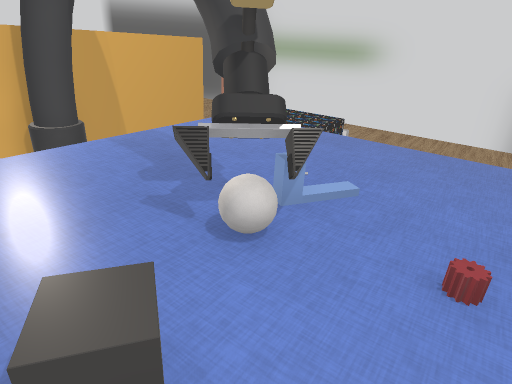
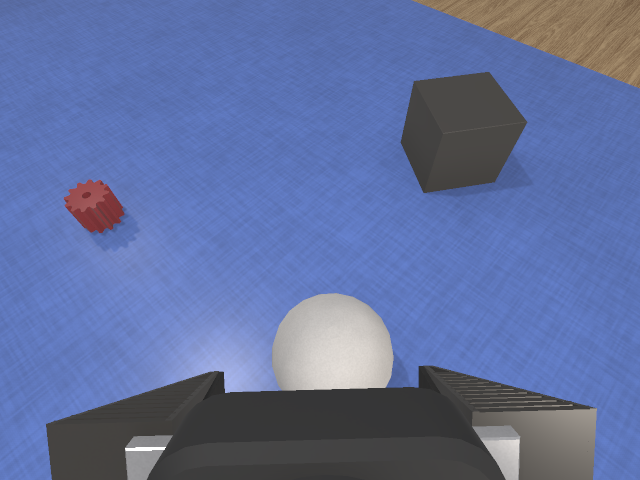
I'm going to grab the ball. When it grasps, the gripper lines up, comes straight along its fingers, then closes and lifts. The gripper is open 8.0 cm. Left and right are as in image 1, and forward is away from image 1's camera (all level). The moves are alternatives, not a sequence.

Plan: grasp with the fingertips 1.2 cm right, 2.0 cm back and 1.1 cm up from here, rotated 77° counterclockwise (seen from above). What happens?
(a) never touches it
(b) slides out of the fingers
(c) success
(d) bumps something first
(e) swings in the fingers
b

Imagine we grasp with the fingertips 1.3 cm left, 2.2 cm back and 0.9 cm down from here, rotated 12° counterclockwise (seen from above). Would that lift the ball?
Yes.

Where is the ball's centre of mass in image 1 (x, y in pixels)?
(248, 203)

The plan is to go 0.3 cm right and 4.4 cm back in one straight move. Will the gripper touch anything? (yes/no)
no

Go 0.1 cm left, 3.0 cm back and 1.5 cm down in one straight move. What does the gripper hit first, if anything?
Nothing
